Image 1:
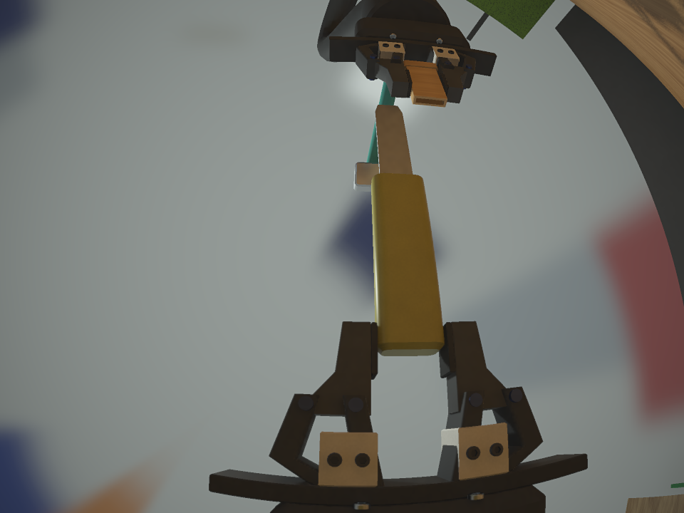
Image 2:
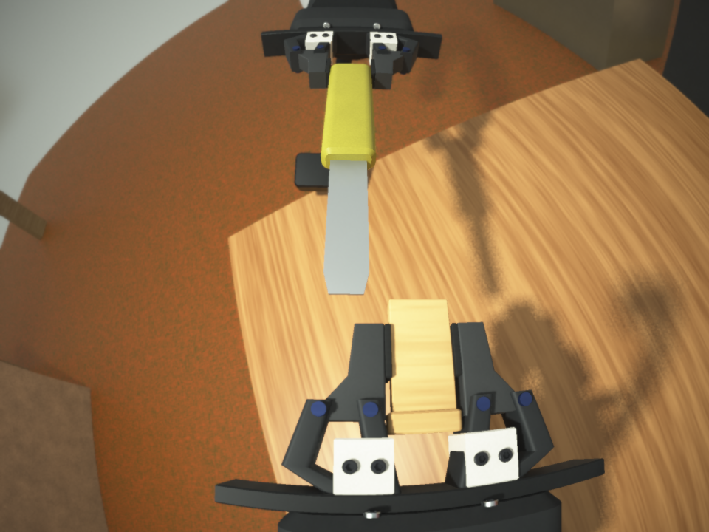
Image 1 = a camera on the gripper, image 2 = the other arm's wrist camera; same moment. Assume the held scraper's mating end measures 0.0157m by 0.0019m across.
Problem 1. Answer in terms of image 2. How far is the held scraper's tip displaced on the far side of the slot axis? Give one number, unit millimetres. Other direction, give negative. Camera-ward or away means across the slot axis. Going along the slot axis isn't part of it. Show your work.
Image 2: tip at x=346, y=294, slot at x=416, y=302
Image 1: tip at x=387, y=105, slot at x=430, y=101
Let g be the gap along the axis, d the offset away from image 2's camera, and s the offset to the right in image 2
s ≈ -24.2 mm
In image 2 it looks 4.5 mm out along the axis: 0.93 g - 0.37 d - 0.04 s = 4.5
In image 1 it looks -24.7 mm across the axis (right is positive): 0.5 d + 0.86 s = -24.7
Solving: g = 0.7 mm, d = -7.8 mm
So: -7.8

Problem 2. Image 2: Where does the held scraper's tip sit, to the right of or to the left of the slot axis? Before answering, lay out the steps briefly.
Tip at x=346, y=294, slot at x=416, y=302
Gap along the axis ≈ 0.7 mm
Pushed straight in, it lands at x=346, y=296
Its miss has a component of 70.8 px left
Scale that way ≈ 2.93 px/mm
Offset = 70.8 / 2.93 = 24.2 mm
So: left

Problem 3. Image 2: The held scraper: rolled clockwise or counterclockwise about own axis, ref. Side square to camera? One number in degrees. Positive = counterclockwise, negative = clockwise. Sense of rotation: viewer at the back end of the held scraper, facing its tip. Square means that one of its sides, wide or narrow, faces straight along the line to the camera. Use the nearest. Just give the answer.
-1

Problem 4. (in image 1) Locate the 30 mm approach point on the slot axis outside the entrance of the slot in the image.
x=439, y=132

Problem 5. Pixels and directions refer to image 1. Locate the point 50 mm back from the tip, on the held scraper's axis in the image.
x=394, y=163

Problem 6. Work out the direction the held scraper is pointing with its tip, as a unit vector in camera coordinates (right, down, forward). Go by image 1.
[0.02, -0.86, 0.50]

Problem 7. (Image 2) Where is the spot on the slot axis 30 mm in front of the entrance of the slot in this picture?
x=410, y=231

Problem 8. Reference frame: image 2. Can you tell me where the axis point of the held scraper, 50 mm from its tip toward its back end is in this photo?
x=348, y=181

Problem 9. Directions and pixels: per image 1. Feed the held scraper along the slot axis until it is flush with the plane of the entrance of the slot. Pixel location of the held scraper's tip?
x=387, y=105
